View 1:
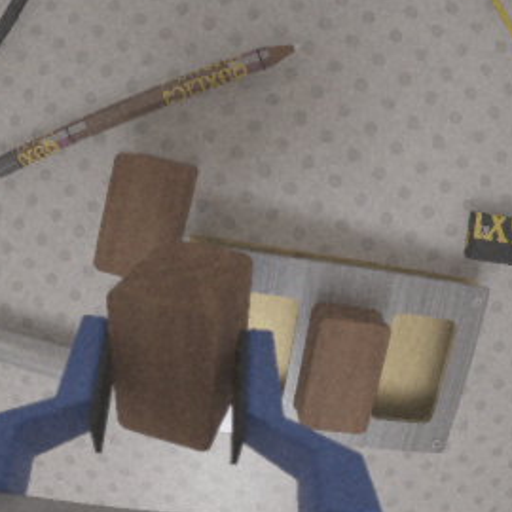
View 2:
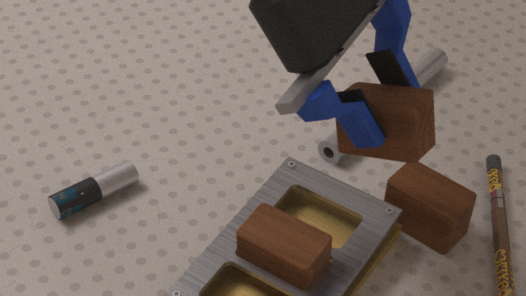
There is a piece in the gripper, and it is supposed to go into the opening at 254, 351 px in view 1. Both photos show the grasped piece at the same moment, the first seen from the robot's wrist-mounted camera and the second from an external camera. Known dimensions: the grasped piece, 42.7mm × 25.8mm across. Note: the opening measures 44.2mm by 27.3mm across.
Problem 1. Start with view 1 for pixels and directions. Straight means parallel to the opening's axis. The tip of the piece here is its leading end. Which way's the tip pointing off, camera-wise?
Toward the camera.
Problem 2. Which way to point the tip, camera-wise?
Away from the camera.
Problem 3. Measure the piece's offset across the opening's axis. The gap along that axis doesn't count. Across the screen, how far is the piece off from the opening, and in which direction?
16.3 mm to the left
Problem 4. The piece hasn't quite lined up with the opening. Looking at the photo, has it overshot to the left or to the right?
It has overshot to the left.
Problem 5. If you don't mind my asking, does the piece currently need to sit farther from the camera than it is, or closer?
farther
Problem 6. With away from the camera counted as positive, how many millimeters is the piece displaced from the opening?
-28.8 mm
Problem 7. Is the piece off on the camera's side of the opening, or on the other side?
the camera's side
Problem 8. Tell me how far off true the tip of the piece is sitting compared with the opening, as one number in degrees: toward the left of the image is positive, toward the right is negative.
-17°
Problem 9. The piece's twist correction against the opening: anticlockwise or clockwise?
The twist correction is clockwise.
